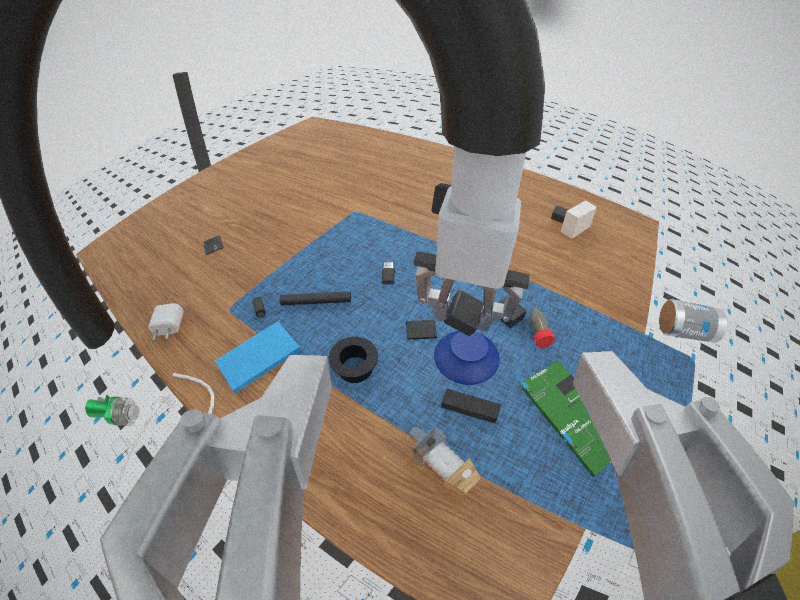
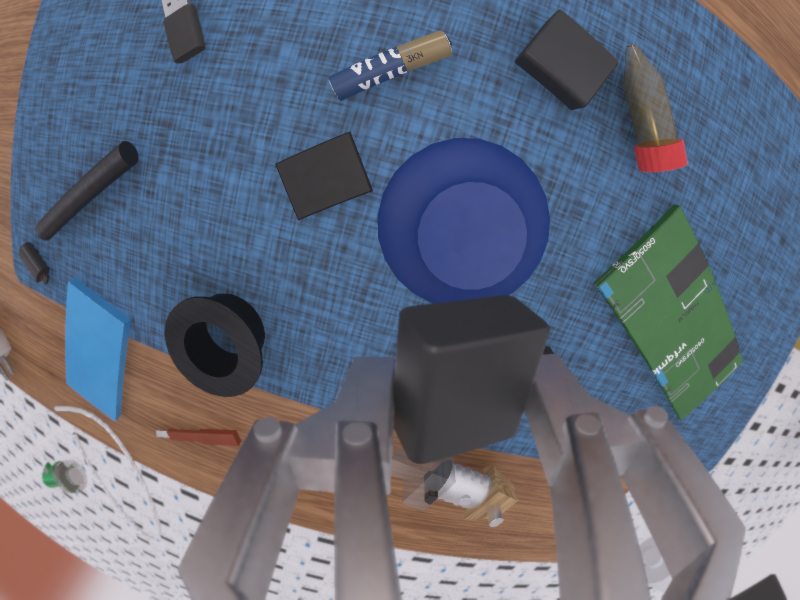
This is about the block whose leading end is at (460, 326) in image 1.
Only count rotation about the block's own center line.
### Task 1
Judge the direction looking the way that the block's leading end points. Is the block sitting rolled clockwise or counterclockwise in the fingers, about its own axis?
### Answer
counterclockwise
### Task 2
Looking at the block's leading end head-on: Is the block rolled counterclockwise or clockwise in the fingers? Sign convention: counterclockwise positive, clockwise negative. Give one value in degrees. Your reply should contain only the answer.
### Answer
-20.9
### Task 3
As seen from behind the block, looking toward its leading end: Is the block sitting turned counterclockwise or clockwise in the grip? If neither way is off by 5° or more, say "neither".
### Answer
counterclockwise
